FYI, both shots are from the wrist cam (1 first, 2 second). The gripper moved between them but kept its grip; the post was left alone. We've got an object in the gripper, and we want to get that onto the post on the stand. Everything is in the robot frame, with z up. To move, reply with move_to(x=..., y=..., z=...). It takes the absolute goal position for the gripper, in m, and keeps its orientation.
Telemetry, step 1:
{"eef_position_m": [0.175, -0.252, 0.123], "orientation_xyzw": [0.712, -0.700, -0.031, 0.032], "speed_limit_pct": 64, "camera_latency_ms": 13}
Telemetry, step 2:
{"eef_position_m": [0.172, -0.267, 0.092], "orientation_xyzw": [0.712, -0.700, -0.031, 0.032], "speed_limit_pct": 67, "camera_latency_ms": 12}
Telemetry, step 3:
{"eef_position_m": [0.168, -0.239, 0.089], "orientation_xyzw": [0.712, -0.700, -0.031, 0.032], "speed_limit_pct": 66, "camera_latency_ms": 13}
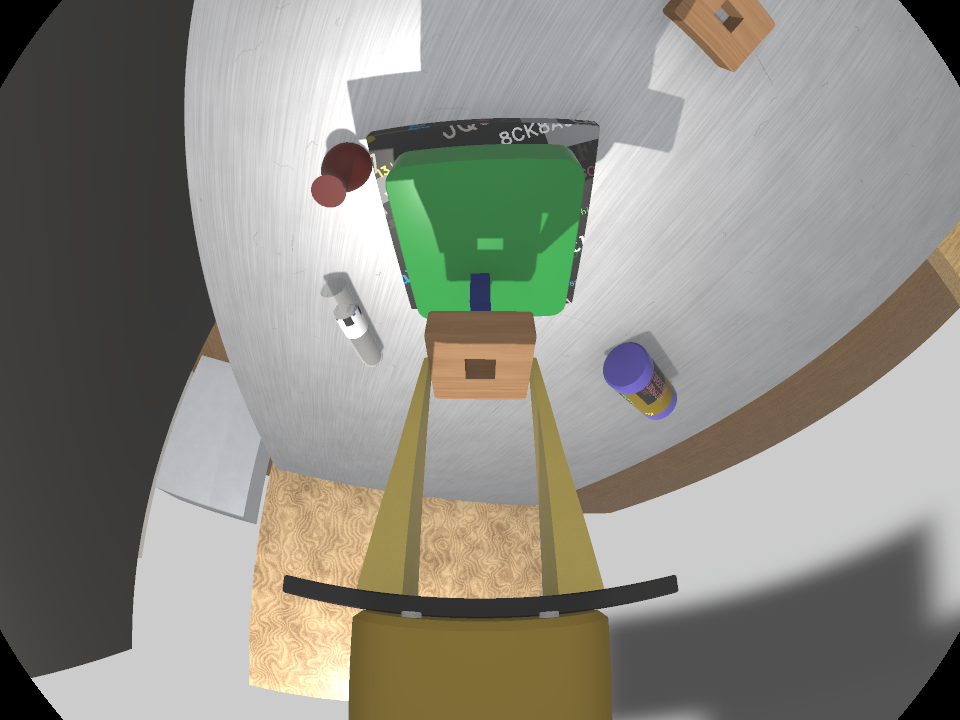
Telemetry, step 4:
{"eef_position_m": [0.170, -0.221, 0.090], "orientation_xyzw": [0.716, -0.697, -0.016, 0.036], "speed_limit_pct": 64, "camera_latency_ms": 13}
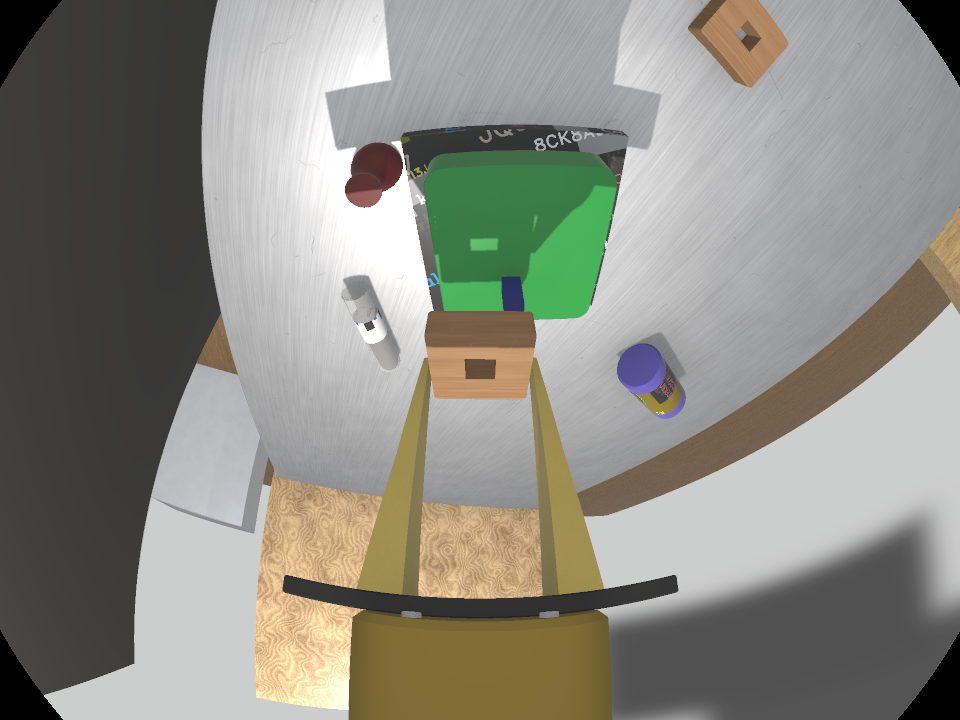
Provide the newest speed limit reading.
64%
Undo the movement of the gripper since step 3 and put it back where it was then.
move_to(x=0.168, y=-0.239, z=0.089)
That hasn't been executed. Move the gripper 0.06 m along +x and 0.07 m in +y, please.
move_to(x=0.230, y=-0.151, z=0.090)
